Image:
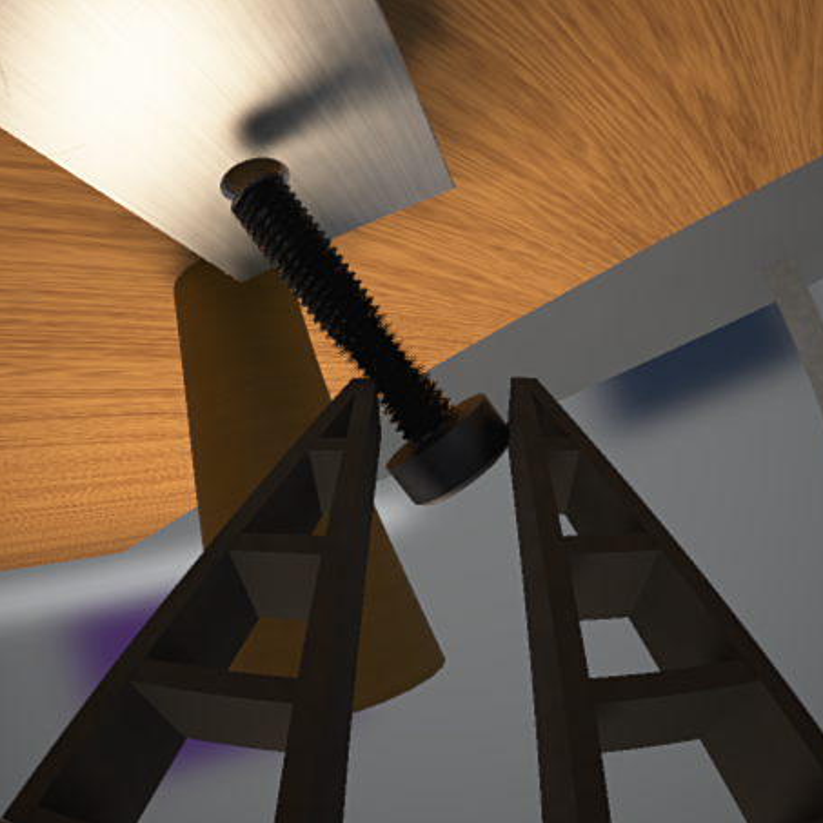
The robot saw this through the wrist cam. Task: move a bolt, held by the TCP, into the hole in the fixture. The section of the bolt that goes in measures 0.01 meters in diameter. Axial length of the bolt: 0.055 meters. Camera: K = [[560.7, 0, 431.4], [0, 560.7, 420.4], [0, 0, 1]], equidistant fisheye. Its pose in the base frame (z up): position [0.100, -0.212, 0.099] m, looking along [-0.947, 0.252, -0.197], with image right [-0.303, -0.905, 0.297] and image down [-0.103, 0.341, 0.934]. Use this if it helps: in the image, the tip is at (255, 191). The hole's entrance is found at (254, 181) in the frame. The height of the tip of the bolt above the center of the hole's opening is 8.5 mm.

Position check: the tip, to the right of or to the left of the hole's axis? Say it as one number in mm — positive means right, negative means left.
-0.3

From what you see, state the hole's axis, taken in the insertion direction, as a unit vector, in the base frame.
[0.00, 0.00, -1.00]

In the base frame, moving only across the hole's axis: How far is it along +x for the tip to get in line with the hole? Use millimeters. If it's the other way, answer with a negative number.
-6.9

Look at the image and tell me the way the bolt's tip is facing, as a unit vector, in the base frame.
[0.40, 0.23, -0.89]

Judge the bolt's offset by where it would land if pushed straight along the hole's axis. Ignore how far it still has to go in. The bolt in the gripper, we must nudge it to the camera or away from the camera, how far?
Away from the camera, 7.6 mm.

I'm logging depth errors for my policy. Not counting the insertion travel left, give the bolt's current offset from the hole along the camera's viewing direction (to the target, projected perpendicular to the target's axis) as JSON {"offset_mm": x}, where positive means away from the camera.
{"offset_mm": -7.6}

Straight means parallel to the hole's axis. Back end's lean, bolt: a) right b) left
a

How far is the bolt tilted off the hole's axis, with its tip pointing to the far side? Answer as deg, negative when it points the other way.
-15

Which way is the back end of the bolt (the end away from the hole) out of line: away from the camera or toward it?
Away from the camera
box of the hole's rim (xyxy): [224, 160, 285, 200]
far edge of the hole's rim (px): (258, 199)
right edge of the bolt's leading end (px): (280, 175)
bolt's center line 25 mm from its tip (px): (347, 315)
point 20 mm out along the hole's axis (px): (274, 274)
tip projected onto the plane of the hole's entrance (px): (247, 154)
